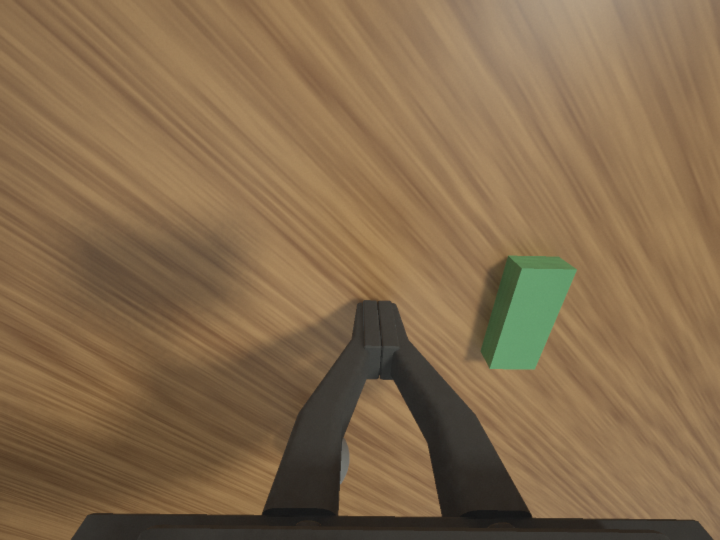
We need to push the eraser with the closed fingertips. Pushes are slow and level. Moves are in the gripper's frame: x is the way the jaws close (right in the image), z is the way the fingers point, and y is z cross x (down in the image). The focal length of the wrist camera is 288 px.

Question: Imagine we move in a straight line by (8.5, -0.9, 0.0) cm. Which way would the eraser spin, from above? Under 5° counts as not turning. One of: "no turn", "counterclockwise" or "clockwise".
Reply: clockwise
